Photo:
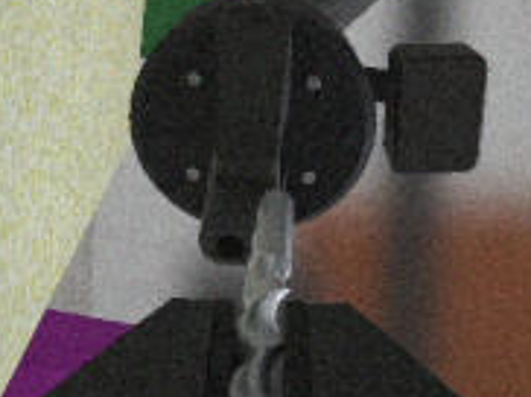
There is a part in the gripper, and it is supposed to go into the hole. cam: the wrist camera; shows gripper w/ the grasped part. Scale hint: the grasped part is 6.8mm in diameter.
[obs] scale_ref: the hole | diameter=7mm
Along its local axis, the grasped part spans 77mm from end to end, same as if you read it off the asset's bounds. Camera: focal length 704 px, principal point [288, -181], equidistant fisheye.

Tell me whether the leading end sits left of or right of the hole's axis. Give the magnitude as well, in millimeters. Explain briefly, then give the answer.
Leading end at [276, 204], hole at [230, 247]
Gap along the axis ≈ 11.3 mm
Pushed straight in, it lands at [276, 178]
Its miss has a component of 42.3 px right
Scale that way ≈ 4.53 px/mm
Offset = 42.3 / 4.53 = 9.3 mm
So: Right, 9.3 mm

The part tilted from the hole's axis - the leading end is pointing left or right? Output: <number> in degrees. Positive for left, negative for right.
-3

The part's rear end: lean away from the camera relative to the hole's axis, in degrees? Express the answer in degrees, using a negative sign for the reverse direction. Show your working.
Leading end at [276, 204]
50 mm back along its center line: [264, 312]
If it were straight, that would be at [278, 371]
The difference has a component of 53.0 px towards the camera
At about 4.91 px/mm, that's 53.0 / 4.91 = 10.8 mm
Its rear end leans asin(10.8 / 50) = 12° that way, so its leading end points away from the camera
So: -12

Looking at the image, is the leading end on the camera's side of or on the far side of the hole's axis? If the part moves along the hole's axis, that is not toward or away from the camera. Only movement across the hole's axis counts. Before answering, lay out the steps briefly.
Leading end at [276, 204], hole at [230, 247]
Gap along the axis ≈ 11.3 mm
Pushed straight in, it lands at [276, 178]
Its miss has a component of 72.1 px towards the camera
Scale that way ≈ 3.65 px/mm
Offset = 72.1 / 3.65 = 19.8 mm
So: Camera's side
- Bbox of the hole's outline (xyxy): [215, 235, 245, 259]
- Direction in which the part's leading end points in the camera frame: [0.02, 0.22, 0.97]
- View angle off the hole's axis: 35°
